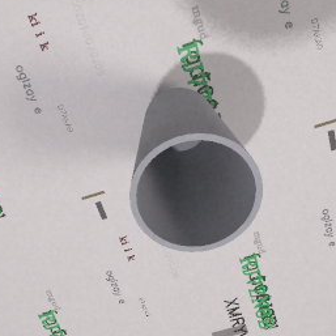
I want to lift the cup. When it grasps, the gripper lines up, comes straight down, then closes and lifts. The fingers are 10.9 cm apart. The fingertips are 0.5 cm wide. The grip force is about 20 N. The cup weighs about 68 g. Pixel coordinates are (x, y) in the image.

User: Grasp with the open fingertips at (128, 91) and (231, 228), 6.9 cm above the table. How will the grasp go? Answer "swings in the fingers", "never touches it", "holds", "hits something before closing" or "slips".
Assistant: holds
